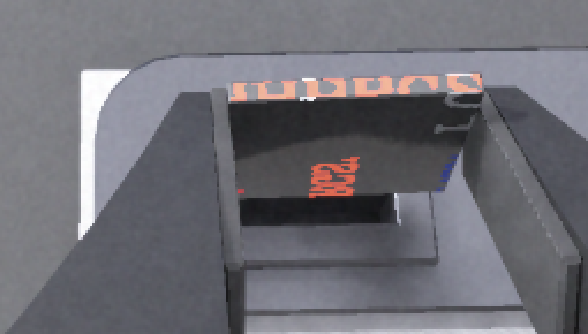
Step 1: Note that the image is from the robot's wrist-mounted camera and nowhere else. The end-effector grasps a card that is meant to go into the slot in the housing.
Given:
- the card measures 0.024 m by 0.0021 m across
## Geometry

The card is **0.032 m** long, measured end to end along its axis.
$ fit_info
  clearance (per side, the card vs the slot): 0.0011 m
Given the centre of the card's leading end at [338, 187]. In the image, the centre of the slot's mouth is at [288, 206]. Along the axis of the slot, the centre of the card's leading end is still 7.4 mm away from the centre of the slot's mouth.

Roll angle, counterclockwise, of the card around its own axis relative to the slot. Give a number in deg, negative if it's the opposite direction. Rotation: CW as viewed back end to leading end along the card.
0
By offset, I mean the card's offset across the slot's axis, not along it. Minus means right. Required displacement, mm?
5.3 mm
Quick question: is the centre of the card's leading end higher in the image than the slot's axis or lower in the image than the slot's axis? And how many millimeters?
Higher, 0.6 mm
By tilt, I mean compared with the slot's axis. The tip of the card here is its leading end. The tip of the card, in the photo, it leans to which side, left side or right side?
right
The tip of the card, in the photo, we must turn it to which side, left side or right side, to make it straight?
left
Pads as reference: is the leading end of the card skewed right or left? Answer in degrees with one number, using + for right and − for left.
3
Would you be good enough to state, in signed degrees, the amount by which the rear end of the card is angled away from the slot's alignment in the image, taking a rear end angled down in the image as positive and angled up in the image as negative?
-3°
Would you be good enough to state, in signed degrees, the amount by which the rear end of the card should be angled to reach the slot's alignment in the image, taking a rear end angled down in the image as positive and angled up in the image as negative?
+3°
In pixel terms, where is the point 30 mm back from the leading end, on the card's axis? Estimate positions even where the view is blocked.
[353, 94]
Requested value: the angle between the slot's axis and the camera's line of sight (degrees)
14°
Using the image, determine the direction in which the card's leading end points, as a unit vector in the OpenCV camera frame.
[0.08, 0.51, 0.86]
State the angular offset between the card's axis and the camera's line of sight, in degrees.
17°
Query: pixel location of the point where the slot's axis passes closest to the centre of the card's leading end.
[293, 192]
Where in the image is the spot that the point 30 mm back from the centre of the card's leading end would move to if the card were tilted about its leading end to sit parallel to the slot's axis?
[373, 110]
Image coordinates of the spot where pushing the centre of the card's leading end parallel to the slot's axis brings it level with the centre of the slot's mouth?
[331, 202]
